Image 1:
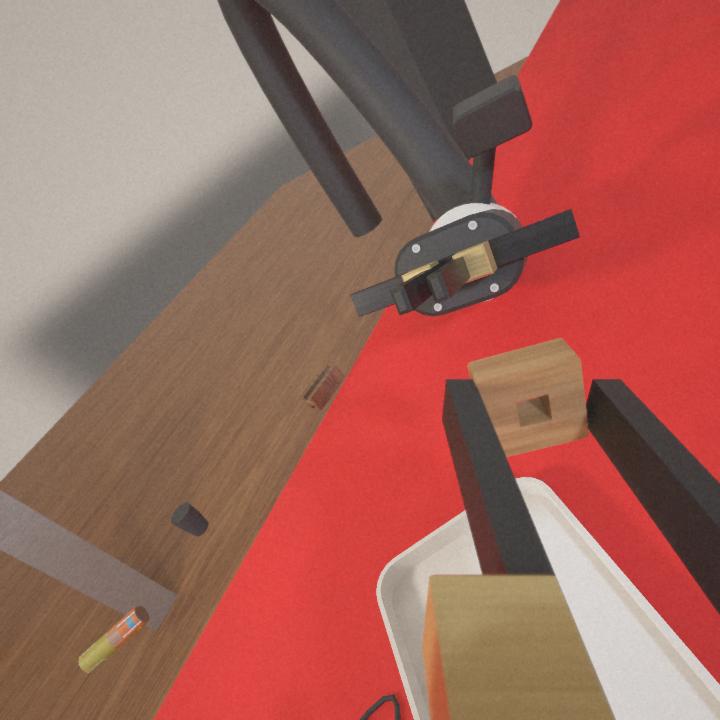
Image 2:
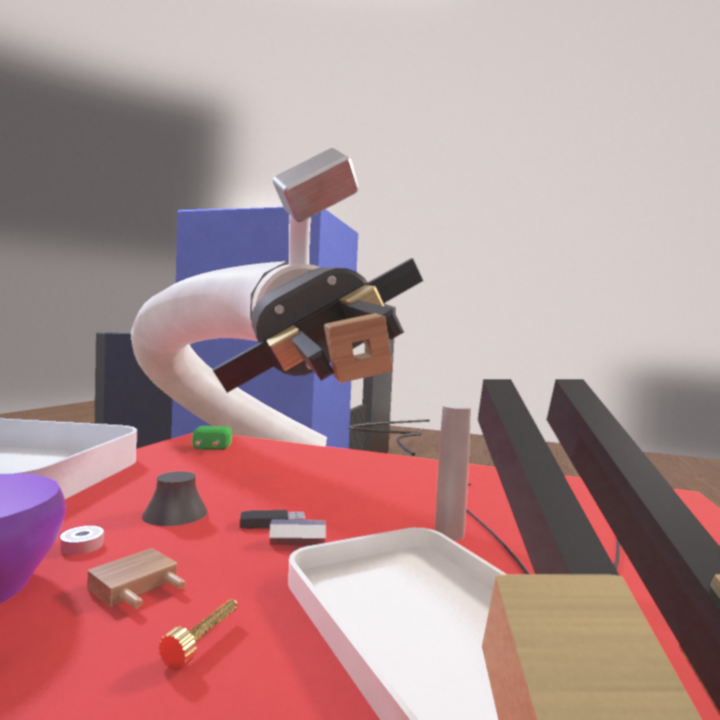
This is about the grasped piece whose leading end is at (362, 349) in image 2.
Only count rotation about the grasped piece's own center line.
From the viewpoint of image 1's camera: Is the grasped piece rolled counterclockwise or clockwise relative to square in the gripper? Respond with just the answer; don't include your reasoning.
counterclockwise
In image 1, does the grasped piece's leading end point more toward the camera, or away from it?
away
